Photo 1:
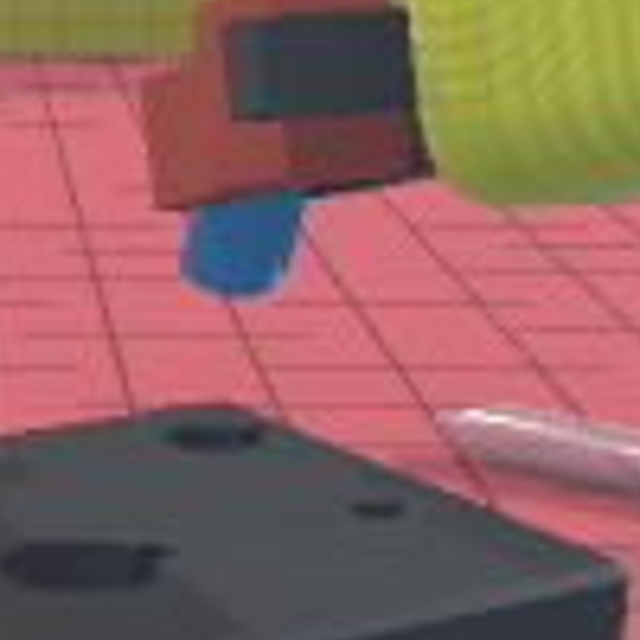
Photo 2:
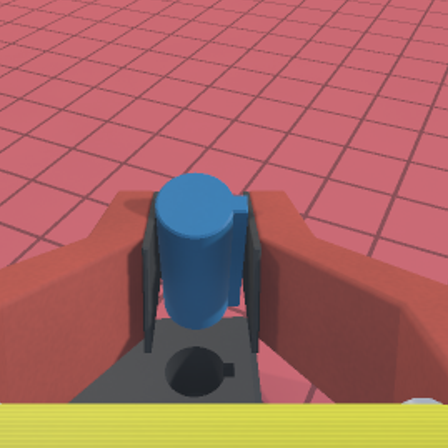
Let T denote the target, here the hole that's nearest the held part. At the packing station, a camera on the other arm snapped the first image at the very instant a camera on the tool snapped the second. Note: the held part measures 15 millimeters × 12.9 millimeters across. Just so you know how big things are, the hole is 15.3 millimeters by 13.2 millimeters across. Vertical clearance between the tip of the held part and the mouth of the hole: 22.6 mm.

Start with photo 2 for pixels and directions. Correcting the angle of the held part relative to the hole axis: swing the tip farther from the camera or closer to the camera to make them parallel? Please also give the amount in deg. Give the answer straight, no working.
closer, 18°
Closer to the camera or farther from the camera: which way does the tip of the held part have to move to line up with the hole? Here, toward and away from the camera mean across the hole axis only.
farther
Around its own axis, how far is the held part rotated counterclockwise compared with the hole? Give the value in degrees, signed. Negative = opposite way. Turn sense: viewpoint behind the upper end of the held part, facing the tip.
-1
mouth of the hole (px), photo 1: x=211, y=437
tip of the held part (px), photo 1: x=226, y=273
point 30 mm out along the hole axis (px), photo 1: x=217, y=217
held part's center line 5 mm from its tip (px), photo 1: x=234, y=240
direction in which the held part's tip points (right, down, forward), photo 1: [-0.14, 0.83, 0.54]
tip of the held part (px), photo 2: x=196, y=299
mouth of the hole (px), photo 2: x=195, y=370
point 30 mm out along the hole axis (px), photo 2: x=191, y=267
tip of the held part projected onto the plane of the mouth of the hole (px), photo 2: x=198, y=375
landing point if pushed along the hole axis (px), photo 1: x=221, y=439
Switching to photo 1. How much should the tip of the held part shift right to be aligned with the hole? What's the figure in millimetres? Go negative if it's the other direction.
-1.3
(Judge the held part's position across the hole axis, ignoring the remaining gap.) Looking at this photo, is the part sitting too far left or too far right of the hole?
It's sitting too far right.
